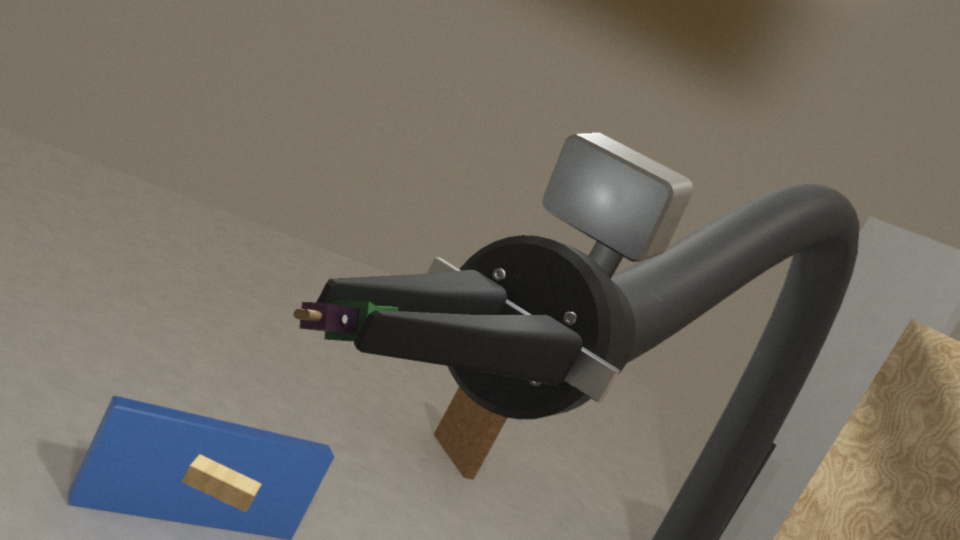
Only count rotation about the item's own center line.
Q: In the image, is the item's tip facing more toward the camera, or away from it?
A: Toward
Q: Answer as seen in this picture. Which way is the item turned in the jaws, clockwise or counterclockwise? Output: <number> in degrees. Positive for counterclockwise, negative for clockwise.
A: 27
